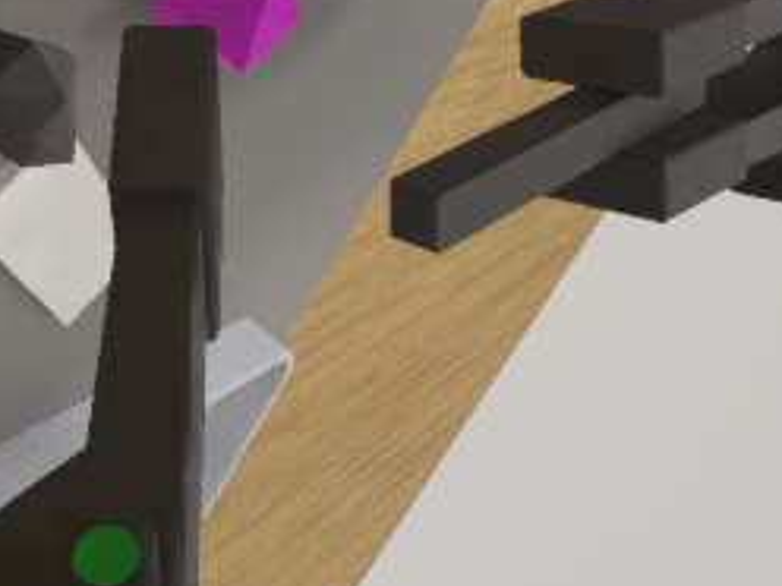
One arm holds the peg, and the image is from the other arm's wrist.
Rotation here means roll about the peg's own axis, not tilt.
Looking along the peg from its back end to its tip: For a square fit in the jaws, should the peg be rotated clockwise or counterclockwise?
Clockwise

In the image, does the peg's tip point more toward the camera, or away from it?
Toward
